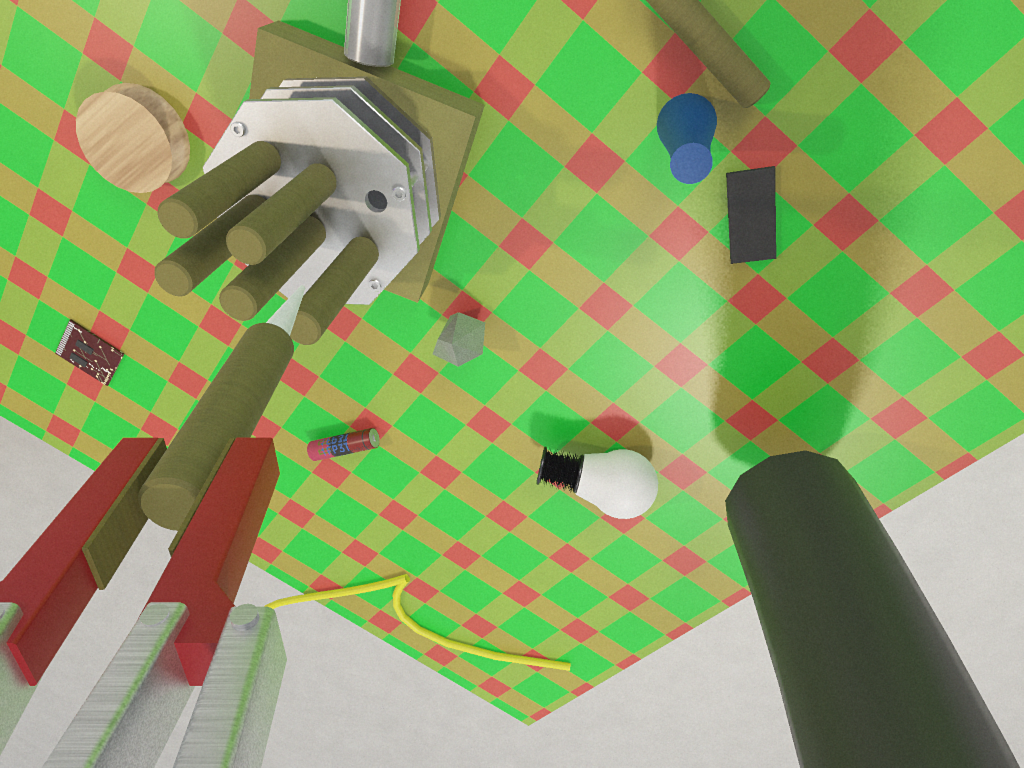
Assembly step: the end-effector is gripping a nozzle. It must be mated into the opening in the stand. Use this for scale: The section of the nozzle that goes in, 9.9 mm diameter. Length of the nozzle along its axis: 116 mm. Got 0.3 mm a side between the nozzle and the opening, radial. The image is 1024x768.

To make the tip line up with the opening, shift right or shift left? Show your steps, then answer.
Tip at (302, 287), opening at (376, 201)
Gap along the axis ≈ 89.2 mm
Pushed straight in, it lands at (380, 199)
Its miss has a component of 4.7 px right
Scale that way ≈ 2.13 px/mm
Offset = 4.7 / 2.13 = 2.2 mm
So: left
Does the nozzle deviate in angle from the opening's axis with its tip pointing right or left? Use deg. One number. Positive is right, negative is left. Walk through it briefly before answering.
Tip at (302, 287)
50 mm back along its center line: (261, 357)
If it were straight, that would be at (235, 363)
The difference has a component of 25.8 px right
At about 3.18 px/mm, that's 25.8 / 3.18 = 8.1 mm
Its back end leans asin(8.1 / 50) = 9° that way, so its tip points left
So: -9
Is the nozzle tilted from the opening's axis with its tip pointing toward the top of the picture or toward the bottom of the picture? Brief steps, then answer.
Tip at (302, 287)
50 mm back along its center line: (261, 357)
If it were straight, that would be at (235, 363)
The difference has a component of 6.9 px toward the top of the picture
At about 2.93 px/mm, that's 6.9 / 2.93 = 2.4 mm
Its back end leans asin(2.4 / 50) = 3° that way, so its tip points toward the bottom of the picture
So: down
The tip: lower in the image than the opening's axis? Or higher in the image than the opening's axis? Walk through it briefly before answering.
Tip at (302, 287), opening at (376, 201)
Gap along the axis ≈ 89.2 mm
Pushed straight in, it lands at (380, 199)
Its miss has a component of 2.8 px toward the top of the picture
Scale that way ≈ 2.15 px/mm
Offset = 2.8 / 2.15 = 1.3 mm
So: higher
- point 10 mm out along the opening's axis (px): (368, 209)
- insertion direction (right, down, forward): [0.16, -0.56, 0.81]
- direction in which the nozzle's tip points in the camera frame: [0.00, -0.53, 0.85]
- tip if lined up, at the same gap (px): (297, 290)
